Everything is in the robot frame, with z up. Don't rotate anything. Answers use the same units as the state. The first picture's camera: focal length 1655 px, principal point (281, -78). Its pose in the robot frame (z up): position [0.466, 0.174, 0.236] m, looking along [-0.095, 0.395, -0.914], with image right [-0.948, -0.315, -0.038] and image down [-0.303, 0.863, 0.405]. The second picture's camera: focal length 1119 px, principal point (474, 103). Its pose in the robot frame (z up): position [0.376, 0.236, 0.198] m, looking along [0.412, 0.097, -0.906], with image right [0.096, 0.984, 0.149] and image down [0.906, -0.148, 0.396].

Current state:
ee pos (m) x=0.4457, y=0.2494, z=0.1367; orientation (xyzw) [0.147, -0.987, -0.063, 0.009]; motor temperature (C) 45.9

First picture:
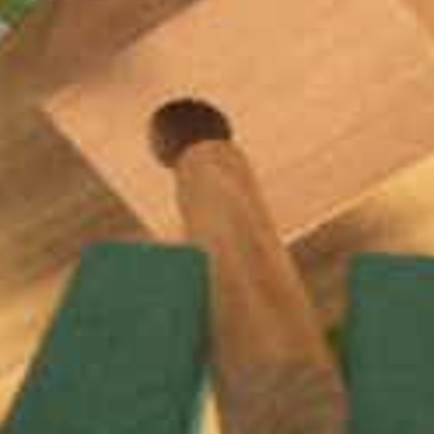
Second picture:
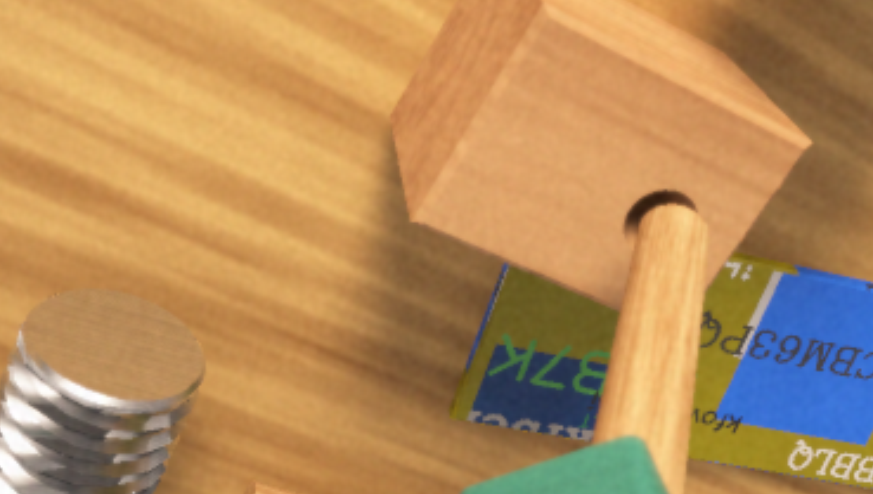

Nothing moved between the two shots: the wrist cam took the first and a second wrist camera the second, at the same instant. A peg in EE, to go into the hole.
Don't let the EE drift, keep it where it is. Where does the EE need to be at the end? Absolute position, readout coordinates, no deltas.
x=0.4457, y=0.2494, z=0.1367
